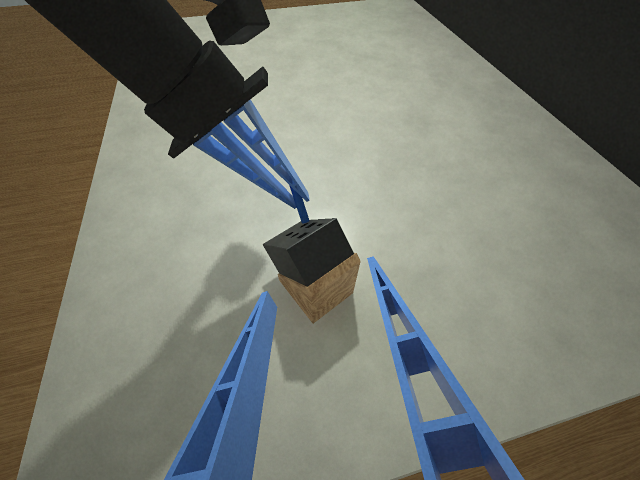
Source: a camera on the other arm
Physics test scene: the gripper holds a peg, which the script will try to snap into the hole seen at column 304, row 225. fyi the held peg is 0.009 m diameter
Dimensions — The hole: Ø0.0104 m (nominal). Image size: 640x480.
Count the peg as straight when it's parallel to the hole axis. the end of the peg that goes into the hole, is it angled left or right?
left

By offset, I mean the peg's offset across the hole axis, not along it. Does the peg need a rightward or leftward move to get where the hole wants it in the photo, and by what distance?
Leftward, 3.3 mm
